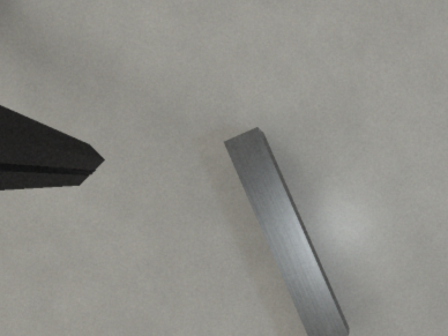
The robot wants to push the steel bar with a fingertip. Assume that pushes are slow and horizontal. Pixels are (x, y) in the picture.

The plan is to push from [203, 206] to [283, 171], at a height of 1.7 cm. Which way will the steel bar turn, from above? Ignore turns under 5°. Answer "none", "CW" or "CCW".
CW
